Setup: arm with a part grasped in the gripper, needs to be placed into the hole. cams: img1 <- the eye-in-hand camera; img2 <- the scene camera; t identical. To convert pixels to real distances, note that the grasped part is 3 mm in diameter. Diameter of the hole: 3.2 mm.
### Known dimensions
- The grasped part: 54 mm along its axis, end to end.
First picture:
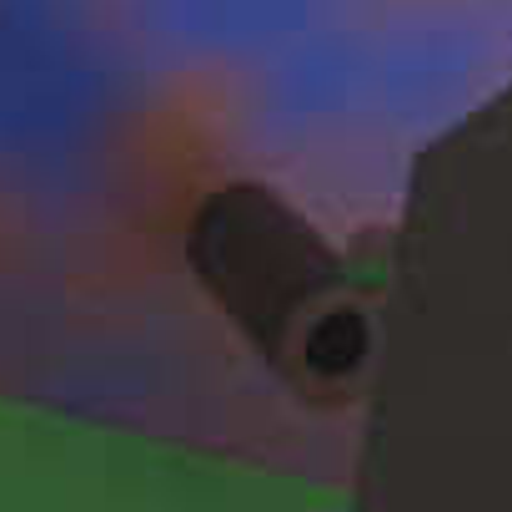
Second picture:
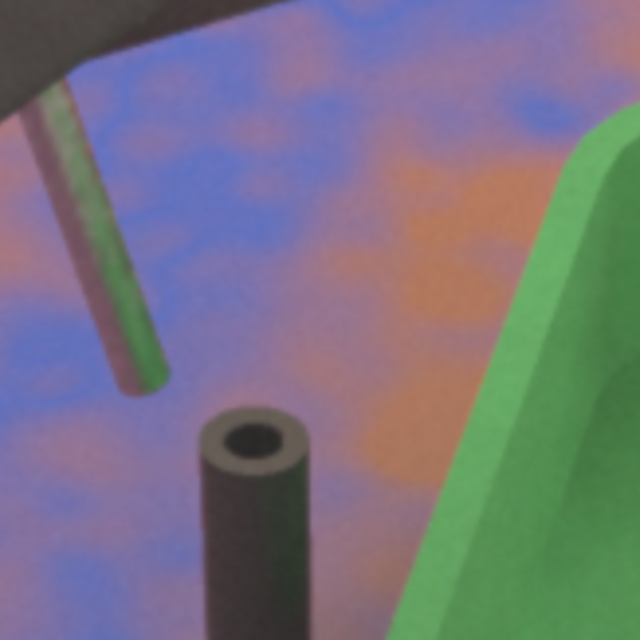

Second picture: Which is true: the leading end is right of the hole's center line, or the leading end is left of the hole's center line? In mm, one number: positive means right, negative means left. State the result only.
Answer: -6
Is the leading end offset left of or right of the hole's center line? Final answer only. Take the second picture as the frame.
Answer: Left
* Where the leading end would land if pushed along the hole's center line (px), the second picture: (149, 455)
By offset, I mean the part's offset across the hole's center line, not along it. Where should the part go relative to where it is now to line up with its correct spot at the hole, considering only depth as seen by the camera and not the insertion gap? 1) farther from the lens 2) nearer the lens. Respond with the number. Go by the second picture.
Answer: 1
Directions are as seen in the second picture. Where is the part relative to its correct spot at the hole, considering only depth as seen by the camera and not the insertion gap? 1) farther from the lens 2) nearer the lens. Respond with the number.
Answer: 2
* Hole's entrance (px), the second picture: (253, 440)
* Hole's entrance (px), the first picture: (339, 345)
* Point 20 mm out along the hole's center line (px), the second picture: (246, 132)
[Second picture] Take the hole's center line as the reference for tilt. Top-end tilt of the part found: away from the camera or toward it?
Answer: The top end is tilted 8° away from the camera.
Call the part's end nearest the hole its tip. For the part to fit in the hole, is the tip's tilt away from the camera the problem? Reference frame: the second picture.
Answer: No
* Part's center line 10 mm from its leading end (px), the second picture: (88, 225)
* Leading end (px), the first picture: (369, 256)
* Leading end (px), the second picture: (146, 385)
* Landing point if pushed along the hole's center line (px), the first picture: (337, 226)
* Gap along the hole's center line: 5 mm
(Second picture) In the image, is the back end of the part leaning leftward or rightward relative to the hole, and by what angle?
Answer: Leftward, 15°
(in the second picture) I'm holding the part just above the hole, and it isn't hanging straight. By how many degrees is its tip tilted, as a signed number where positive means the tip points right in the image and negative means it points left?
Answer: 15°
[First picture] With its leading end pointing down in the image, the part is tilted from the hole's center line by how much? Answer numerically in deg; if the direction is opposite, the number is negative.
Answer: +14
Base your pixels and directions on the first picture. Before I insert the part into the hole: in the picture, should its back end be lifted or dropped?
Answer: Dropped
